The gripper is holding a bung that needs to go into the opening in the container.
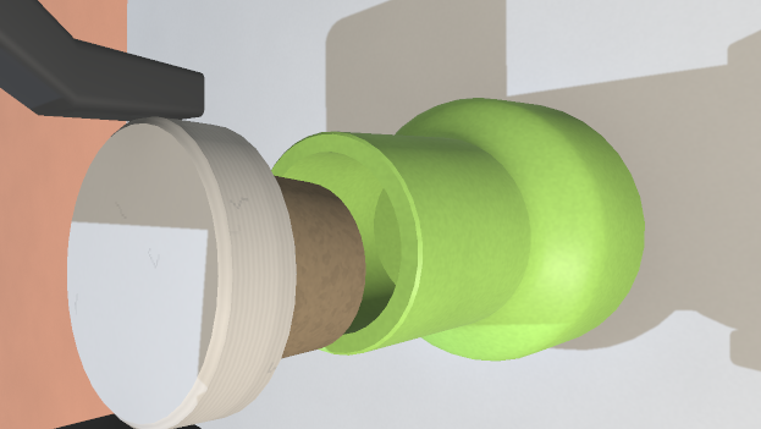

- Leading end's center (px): (300, 264)
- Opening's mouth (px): (325, 242)
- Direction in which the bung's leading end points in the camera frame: [0.78, 0.06, 0.62]
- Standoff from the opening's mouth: 2.7 mm
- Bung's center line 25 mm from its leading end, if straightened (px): (155, 283)
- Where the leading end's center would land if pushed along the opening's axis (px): (312, 263)

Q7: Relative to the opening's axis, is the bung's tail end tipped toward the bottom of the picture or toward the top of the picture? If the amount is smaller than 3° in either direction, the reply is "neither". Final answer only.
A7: Up

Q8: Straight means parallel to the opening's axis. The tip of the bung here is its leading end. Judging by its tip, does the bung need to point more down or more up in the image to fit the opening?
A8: up

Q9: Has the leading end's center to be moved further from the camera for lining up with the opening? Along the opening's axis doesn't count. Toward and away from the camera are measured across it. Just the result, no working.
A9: No

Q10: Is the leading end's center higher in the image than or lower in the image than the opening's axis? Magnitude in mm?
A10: Lower, 2.8 mm

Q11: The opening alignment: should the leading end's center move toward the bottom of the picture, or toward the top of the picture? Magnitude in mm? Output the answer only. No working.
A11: Up, 2.8 mm
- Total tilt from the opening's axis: 4°
